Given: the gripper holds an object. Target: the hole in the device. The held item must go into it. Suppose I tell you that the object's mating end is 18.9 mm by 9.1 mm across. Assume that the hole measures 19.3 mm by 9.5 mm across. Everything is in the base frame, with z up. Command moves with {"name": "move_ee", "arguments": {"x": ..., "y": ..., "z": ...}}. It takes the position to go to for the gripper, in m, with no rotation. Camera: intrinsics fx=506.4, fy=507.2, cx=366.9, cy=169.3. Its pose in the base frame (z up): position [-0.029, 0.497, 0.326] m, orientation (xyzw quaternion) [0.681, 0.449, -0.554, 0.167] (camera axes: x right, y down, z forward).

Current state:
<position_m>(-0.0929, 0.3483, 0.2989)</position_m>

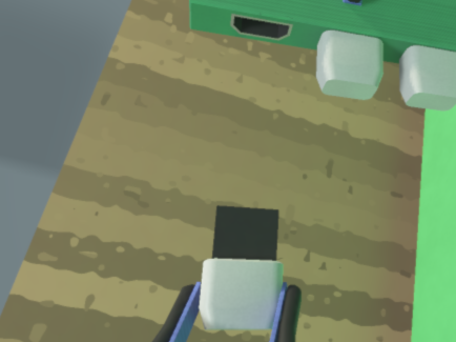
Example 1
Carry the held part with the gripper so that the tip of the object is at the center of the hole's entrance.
{"name": "move_ee", "arguments": {"x": -0.1569, "y": 0.3671, "z": 0.3091}}
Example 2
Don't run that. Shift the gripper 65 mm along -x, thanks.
{"name": "move_ee", "arguments": {"x": -0.1579, "y": 0.3483, "z": 0.2989}}
